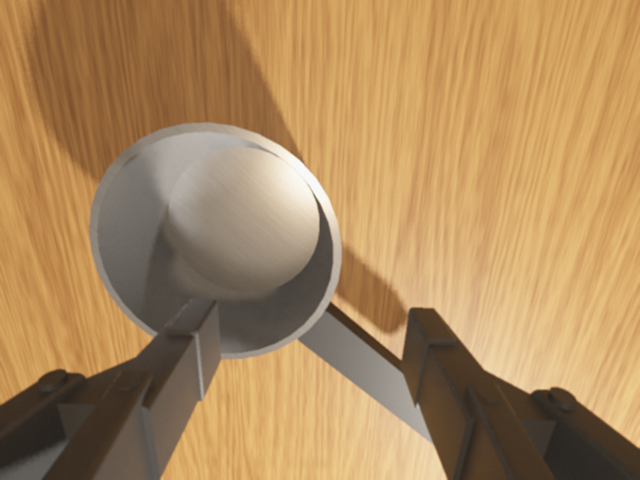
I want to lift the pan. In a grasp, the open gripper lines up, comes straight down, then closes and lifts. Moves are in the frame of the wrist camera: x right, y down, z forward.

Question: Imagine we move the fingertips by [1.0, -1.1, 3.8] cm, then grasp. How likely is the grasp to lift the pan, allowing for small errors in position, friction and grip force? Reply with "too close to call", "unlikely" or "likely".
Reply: unlikely
